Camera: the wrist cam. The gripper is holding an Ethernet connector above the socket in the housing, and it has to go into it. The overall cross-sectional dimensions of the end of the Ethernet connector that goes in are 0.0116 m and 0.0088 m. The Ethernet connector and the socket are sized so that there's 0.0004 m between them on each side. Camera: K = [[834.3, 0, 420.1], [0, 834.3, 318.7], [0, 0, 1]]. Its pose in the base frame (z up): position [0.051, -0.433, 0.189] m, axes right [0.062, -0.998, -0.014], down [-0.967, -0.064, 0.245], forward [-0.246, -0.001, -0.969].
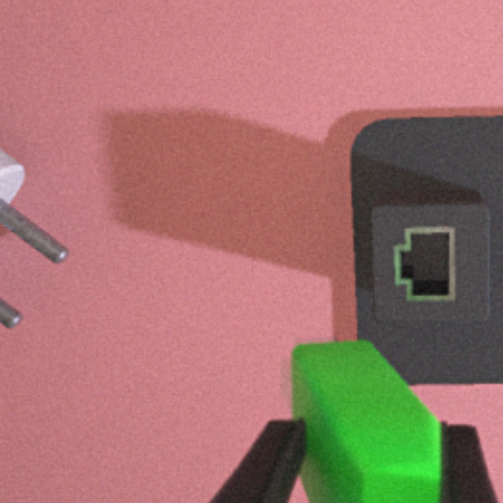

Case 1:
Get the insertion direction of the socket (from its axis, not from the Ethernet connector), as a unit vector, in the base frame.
[0.00, 0.00, -1.00]

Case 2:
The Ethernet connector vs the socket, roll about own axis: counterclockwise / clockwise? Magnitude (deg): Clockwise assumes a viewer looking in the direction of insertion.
3° clockwise

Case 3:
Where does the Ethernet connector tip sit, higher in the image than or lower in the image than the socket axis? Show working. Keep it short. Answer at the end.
Tip at [314, 371], socket at [430, 264]
Gap along the axis ≈ 31.9 mm
Pushed straight in, it lands at [336, 322]
Its miss has a component of 58.3 px toward the bottom of the picture
Scale that way ≈ 4.97 px/mm
Offset = 58.3 / 4.97 = 11.7 mm
Final answer: lower

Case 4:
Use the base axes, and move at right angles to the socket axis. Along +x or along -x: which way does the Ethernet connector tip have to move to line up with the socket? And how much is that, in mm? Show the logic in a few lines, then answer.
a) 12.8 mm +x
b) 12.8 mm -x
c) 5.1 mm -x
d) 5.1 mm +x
Move right ≈ 18.6 mm, along [0.06, -1.00, 0.00]
Move toward the bottom of the picture ≈ -11.7 mm, along [-1.00, -0.06, 0.00]
x: 18.6 × 0.06 + -11.7 × -1.0 = 12.8 mm
Final answer: a

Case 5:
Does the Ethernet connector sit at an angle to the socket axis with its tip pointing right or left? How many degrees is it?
18° left

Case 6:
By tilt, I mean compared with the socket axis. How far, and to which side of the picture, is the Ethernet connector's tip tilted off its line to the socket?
18° to the left

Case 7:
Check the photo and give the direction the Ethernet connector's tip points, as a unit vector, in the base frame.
[-0.01, 0.30, -0.95]

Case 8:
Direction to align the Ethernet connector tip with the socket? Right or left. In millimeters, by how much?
18.6 mm right

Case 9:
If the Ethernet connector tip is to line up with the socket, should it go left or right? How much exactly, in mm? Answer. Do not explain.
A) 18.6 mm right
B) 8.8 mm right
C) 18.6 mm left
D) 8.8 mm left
A

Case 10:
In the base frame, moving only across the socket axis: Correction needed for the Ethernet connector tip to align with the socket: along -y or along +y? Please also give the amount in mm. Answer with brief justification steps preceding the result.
Move right ≈ 18.6 mm, along [0.06, -1.00, 0.00]
Move toward the bottom of the picture ≈ -11.7 mm, along [-1.00, -0.06, 0.00]
y: 18.6 × -1.0 + -11.7 × -0.06 = -17.9 mm
Final answer: 17.9 mm -y

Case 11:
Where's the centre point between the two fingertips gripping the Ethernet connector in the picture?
[372, 434]

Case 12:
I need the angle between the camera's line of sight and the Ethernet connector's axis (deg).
20

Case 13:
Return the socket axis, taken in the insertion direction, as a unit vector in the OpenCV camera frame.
[0.01, -0.25, 0.97]

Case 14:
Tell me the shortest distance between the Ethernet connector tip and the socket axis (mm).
22.0
